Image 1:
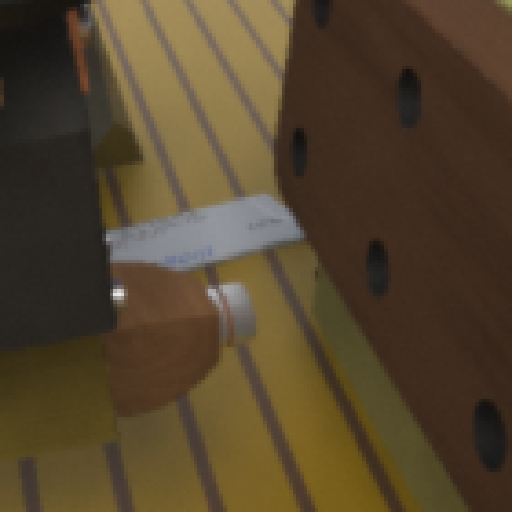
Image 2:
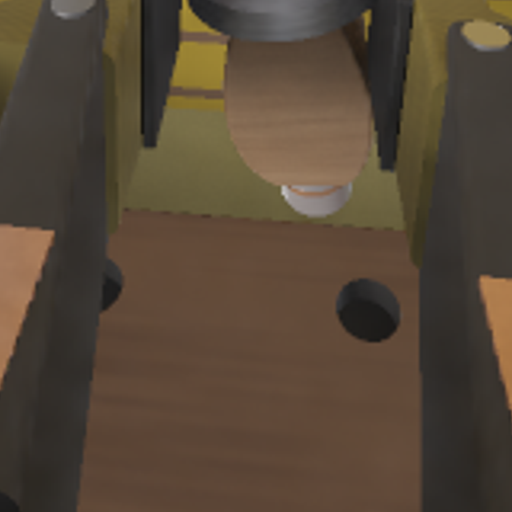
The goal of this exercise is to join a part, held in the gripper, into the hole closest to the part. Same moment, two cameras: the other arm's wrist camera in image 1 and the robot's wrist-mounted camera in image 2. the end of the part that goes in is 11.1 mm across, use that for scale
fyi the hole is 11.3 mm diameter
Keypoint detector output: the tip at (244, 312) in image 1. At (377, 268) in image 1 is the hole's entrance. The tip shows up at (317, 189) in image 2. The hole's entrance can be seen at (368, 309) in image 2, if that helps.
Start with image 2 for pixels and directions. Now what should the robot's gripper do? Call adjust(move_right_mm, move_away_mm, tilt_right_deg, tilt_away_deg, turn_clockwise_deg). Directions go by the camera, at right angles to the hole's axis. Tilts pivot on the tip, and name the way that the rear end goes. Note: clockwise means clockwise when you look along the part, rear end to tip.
adjust(9.8, -1.7, 8, -5, 0)
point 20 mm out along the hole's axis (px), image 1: (277, 270)
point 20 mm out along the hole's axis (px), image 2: (375, 241)
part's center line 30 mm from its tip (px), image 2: (294, 43)
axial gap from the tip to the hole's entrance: 28.9 mm
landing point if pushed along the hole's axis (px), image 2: (313, 290)
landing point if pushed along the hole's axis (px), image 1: (393, 308)

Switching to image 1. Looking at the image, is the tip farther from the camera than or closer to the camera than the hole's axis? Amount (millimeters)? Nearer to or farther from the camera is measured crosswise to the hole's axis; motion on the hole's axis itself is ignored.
closer, 6.7 mm

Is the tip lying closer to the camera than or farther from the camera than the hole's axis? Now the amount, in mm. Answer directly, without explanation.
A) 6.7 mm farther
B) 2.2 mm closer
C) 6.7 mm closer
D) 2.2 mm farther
C
